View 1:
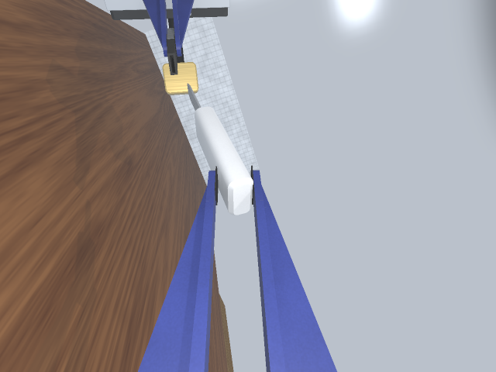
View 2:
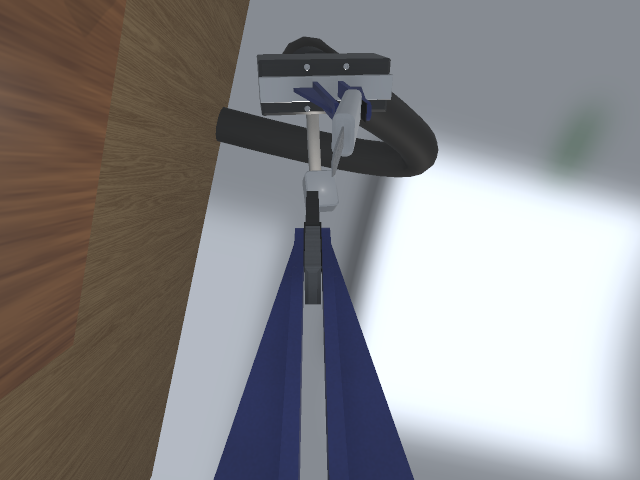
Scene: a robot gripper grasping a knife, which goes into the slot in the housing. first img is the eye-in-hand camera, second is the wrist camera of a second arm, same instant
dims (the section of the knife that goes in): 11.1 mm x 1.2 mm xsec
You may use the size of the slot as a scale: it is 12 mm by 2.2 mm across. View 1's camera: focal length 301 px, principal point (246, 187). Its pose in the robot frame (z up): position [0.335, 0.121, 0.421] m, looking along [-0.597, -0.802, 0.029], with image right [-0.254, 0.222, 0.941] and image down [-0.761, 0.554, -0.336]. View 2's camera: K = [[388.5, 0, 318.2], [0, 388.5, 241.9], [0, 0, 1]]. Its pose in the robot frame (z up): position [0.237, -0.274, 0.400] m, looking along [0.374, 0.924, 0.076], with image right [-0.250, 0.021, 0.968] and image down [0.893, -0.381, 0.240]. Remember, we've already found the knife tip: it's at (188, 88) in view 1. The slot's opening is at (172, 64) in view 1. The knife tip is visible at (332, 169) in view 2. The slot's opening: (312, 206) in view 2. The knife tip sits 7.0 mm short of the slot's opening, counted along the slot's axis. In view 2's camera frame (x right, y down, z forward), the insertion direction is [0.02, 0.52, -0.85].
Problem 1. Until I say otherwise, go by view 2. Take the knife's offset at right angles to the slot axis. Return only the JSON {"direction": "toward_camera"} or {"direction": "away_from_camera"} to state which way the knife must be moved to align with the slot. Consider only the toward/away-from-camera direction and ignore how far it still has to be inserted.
{"direction": "away_from_camera"}
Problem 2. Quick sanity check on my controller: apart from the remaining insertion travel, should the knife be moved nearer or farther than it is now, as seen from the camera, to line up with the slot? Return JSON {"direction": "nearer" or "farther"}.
{"direction": "farther"}
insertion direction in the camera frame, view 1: [-0.19, -0.68, 0.71]
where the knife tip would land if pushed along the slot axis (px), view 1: (187, 83)
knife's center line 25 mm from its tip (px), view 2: (338, 150)
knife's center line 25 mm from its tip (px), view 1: (195, 104)
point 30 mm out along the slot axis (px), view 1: (173, 82)
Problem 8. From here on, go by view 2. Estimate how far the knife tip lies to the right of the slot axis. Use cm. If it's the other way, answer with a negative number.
1.0
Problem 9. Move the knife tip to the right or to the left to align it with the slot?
left
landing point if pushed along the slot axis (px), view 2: (332, 175)
